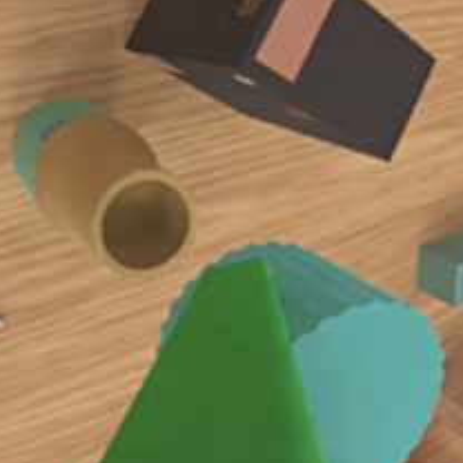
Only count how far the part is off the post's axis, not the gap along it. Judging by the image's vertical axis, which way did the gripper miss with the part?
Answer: Down
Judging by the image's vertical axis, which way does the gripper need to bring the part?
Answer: Up
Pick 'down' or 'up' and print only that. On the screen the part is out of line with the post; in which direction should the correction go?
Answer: up
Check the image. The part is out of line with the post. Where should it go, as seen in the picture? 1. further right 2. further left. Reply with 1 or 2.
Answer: 1
